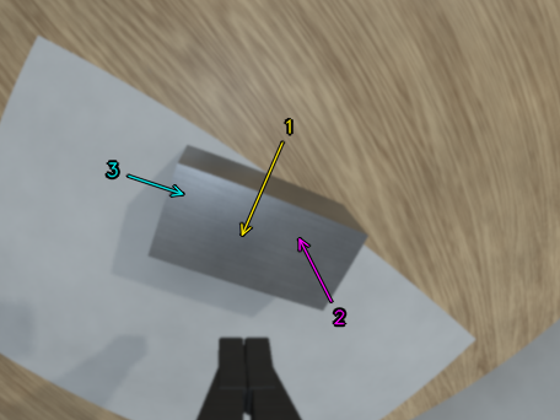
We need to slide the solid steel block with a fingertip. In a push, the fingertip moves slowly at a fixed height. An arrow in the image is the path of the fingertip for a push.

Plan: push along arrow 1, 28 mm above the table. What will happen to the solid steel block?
It slides, and turns counterclockwise by about 25° (seen from above).

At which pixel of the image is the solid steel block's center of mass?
[256, 227]

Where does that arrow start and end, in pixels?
From [282, 142] to [242, 234]
